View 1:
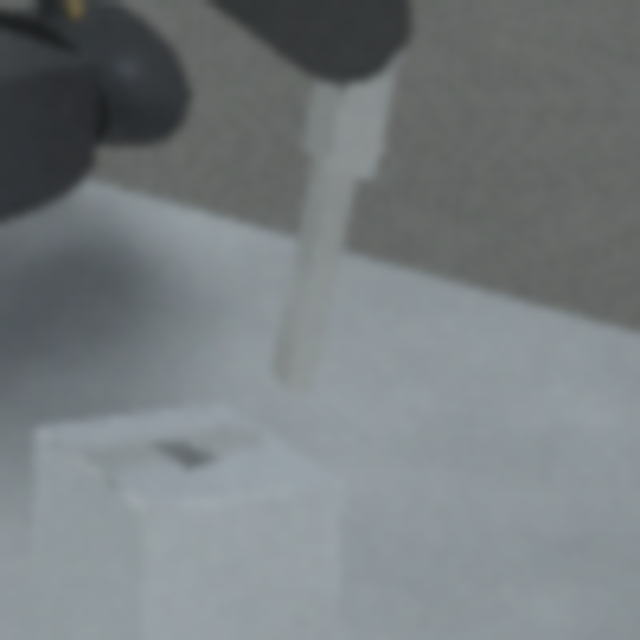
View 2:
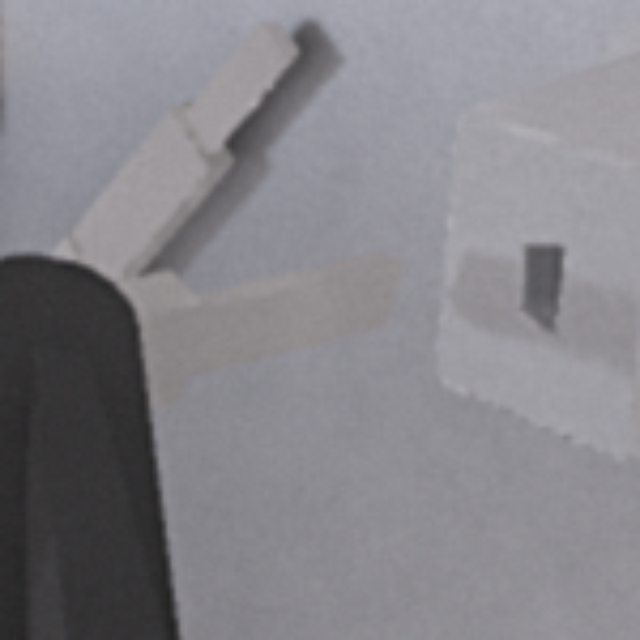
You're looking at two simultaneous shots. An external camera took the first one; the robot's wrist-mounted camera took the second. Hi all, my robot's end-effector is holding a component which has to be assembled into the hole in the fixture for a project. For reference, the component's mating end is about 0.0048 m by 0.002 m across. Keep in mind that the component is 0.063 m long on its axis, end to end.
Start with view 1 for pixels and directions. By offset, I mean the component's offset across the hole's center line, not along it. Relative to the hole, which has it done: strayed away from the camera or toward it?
away
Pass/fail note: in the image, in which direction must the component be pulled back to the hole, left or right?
Left
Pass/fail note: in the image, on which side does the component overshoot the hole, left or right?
Right
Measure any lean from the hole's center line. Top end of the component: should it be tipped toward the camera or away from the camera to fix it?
toward
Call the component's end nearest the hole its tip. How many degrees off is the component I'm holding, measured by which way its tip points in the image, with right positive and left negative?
-9°
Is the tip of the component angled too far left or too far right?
Too far left
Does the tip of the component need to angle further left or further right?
Further right
